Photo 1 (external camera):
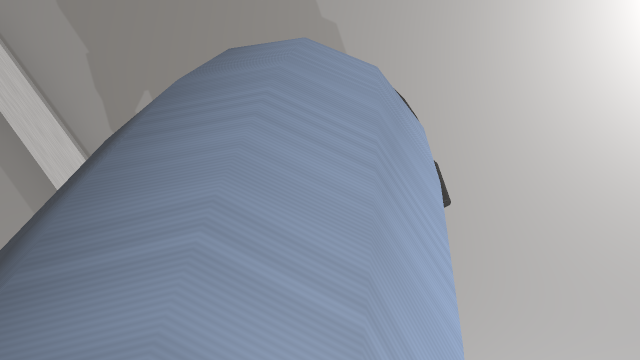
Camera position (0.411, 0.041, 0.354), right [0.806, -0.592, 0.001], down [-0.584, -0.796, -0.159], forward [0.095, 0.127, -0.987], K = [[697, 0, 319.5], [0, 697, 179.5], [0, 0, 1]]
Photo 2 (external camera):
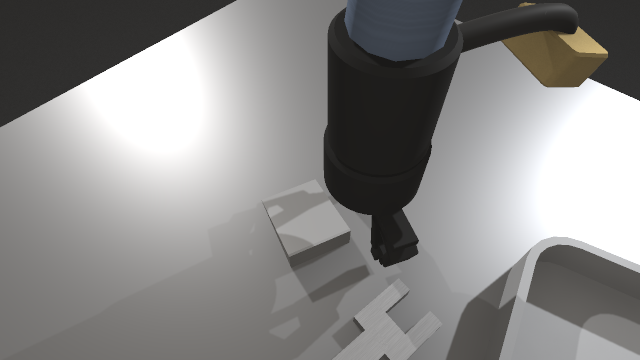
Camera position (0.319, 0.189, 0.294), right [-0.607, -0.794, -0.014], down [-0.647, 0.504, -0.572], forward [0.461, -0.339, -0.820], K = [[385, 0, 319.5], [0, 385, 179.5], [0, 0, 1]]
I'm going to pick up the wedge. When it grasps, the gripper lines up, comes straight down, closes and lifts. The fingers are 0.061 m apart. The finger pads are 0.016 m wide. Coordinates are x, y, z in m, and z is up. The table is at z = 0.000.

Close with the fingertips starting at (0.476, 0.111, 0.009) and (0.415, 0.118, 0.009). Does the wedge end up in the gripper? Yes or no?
No
